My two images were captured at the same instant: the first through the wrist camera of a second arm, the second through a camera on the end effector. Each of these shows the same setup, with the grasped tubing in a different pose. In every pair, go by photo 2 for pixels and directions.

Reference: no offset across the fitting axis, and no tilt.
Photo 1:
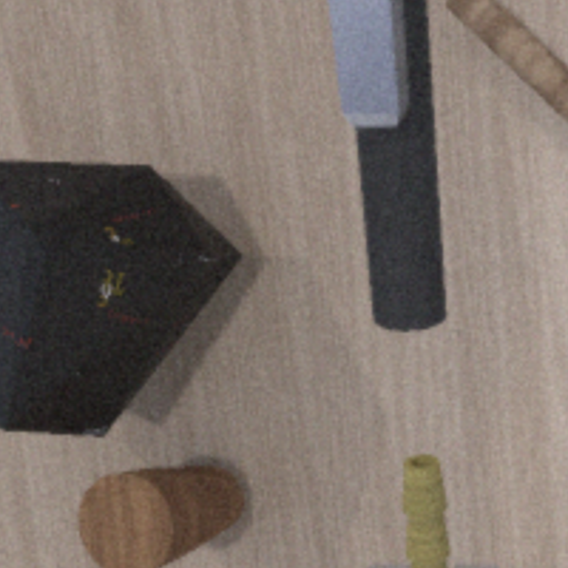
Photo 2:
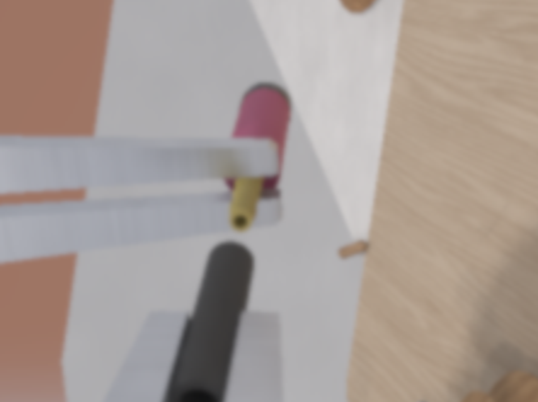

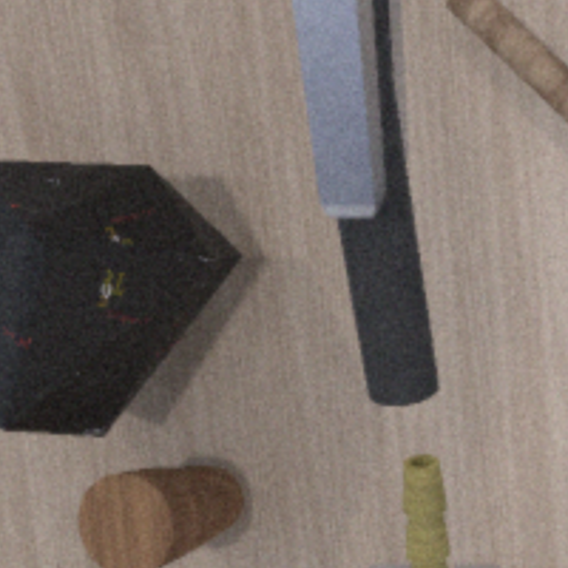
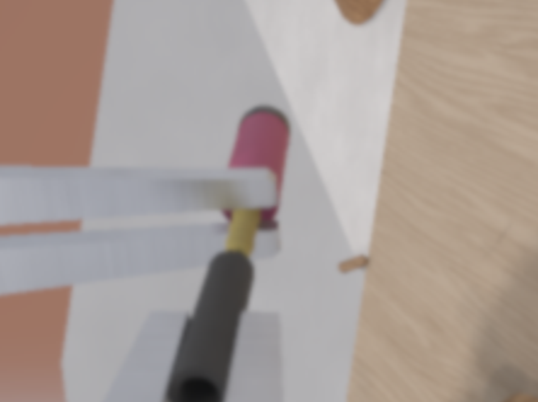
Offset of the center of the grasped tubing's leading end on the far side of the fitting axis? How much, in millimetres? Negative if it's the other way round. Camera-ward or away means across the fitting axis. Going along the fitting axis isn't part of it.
-1.4

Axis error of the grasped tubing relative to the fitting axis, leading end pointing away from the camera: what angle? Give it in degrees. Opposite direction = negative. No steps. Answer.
4

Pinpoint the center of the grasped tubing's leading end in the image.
[231, 271]

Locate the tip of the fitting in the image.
[237, 256]

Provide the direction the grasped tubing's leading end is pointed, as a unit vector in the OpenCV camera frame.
[0.02, -0.37, 0.93]
